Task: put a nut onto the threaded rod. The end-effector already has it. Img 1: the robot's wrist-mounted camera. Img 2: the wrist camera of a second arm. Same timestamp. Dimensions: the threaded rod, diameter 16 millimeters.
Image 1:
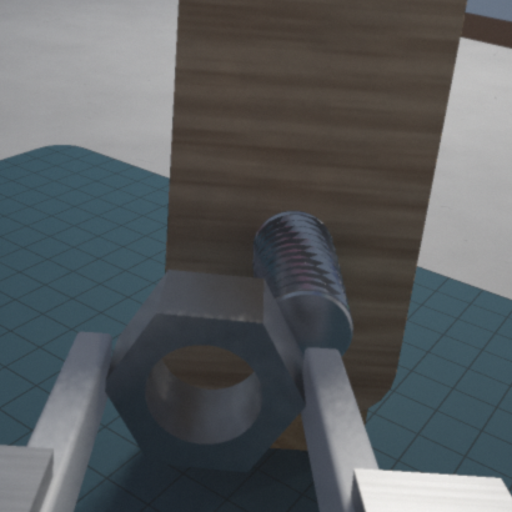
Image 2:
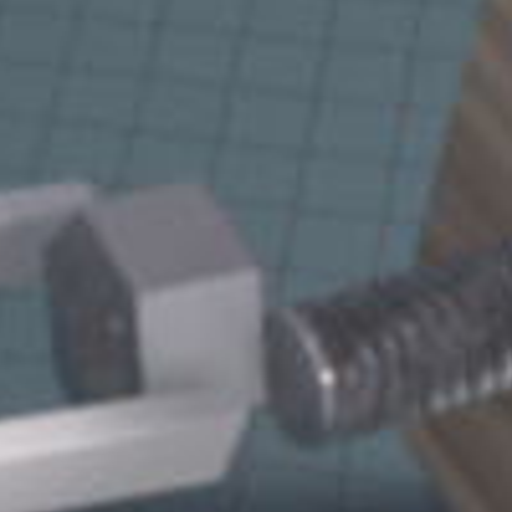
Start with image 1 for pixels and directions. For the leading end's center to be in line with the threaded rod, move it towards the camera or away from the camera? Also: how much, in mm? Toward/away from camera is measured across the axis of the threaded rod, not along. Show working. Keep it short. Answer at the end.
Image 1: leading end at (210, 344), threaded rod at (305, 333)
Image 2: leading end at (210, 310), threaded rod at (288, 381)
Let g be the gap along the axis, d the offset away from image 1's camera, and s the offset to the right in image 1
s ≈ -15.2 mm
In image 1 it looks -0.2 mm out along the axis: 0.55 g + 0.83 d + 0.09 s = -0.2
In image 2 it looks 5.6 mm out along the axis: 0.91 g + 0.29 d - 0.3 s = 5.6
Solving: g = 0.9 mm, d = 0.8 mm
Answer: 0.8 mm towards
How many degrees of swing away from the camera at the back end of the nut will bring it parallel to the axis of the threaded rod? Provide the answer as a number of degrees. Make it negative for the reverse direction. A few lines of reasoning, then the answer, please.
If it were straight, the nut would be seen about 34° from end-on
It's seen about 32° from end-on
Its back end leans 34 - 32 = 2° towards the camera, so its leading end points away from the camera
Answer: +2
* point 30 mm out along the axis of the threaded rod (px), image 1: (325, 467)
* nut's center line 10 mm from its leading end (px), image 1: (205, 381)
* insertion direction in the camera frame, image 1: [0.01, -0.39, 0.92]
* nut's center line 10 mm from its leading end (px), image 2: (124, 330)
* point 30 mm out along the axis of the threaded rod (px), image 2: (22, 463)
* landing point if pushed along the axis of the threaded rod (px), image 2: (217, 307)
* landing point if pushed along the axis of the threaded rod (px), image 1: (210, 341)
